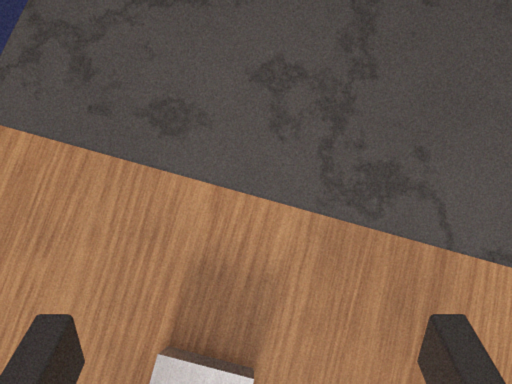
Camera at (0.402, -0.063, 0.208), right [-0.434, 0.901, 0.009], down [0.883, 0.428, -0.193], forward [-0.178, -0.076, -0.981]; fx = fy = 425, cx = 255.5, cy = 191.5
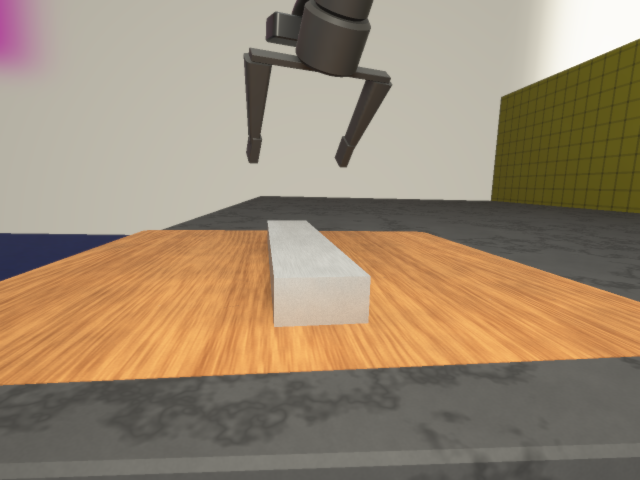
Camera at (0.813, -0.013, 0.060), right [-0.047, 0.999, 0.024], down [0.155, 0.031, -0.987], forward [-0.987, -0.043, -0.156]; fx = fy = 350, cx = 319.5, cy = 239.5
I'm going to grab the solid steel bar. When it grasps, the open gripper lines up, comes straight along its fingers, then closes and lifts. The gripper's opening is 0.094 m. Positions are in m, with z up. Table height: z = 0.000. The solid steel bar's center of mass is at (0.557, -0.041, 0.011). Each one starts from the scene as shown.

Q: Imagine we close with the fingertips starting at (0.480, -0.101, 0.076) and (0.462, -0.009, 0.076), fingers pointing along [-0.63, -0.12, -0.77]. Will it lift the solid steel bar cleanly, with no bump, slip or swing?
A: No.

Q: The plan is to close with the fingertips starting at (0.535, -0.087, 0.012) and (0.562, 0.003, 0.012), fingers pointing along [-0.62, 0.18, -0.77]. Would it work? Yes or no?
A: No
